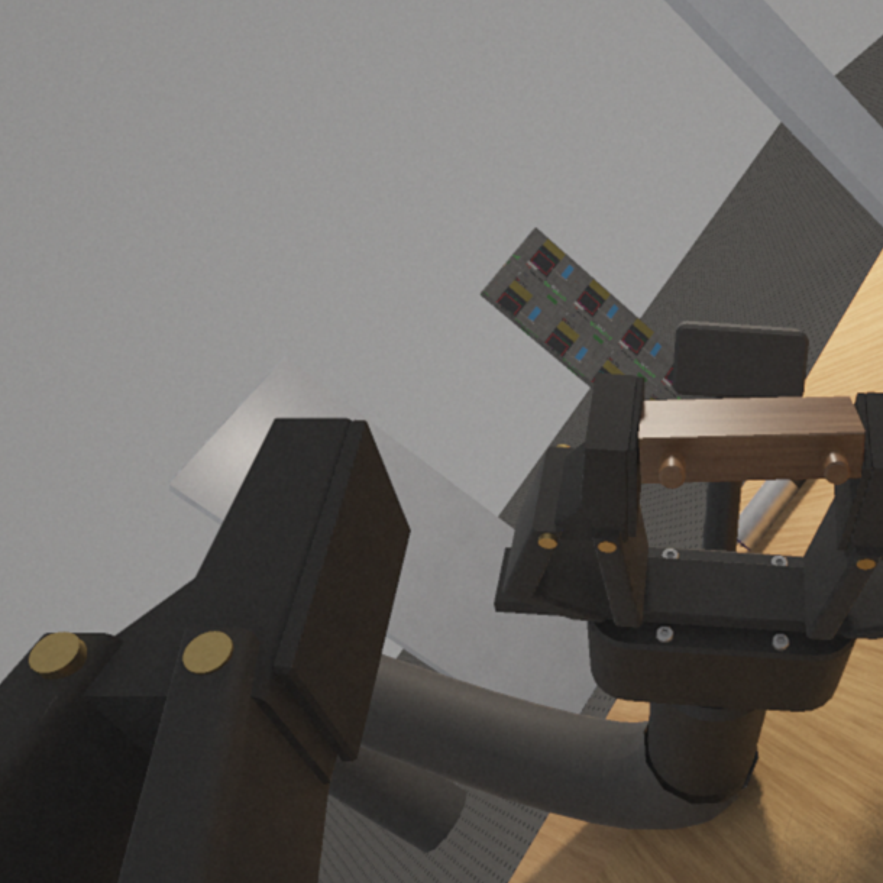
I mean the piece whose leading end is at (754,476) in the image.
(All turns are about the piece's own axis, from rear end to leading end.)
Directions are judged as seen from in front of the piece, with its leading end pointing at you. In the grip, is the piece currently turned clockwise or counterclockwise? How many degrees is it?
counterclockwise, 5°
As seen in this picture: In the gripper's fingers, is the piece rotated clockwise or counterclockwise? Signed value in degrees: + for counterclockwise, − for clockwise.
5
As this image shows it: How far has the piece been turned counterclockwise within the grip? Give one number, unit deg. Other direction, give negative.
5
